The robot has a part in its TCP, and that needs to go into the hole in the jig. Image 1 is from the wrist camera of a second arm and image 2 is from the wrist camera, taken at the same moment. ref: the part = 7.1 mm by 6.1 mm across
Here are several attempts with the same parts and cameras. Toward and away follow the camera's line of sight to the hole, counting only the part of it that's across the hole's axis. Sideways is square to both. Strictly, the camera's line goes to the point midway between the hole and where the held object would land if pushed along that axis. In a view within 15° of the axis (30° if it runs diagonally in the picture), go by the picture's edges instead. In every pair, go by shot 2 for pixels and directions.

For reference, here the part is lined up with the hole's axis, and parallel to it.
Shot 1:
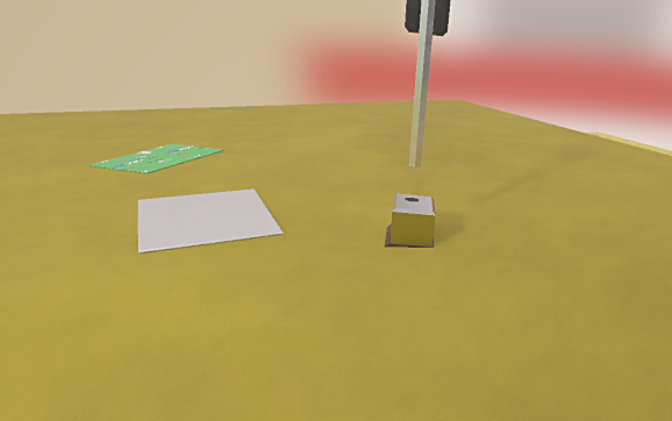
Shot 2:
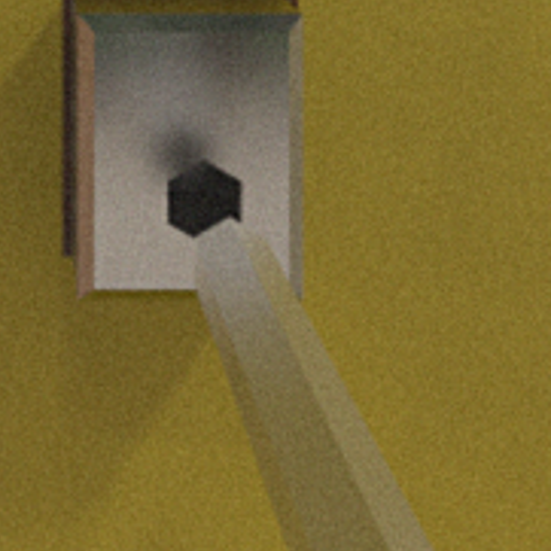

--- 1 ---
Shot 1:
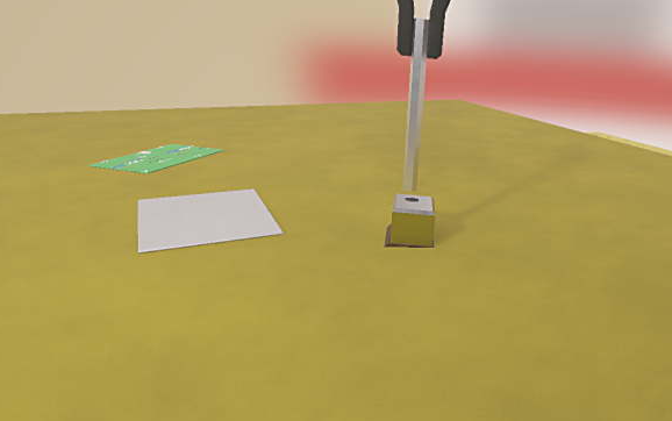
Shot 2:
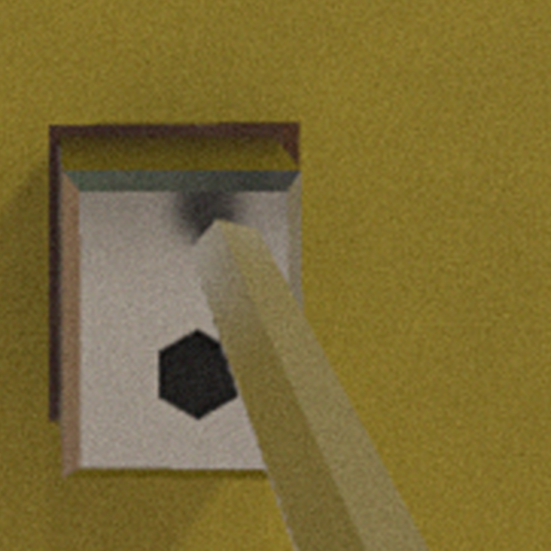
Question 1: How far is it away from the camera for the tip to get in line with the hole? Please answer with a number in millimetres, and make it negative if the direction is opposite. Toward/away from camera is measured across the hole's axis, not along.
+11
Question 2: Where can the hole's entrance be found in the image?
(197, 374)

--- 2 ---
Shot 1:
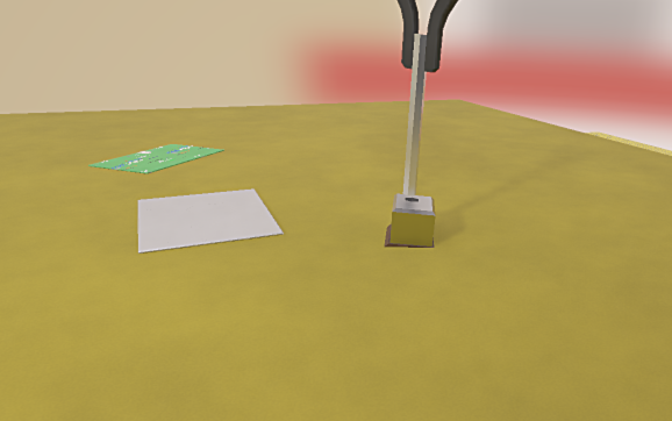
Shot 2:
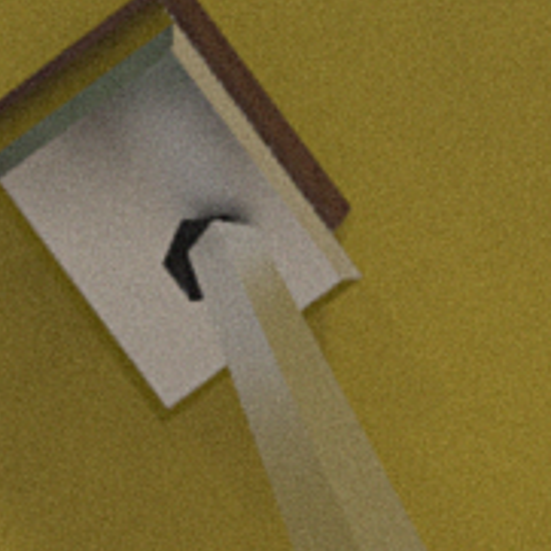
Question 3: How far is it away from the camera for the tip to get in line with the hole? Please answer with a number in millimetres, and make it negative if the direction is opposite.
0
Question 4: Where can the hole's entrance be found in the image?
(209, 258)
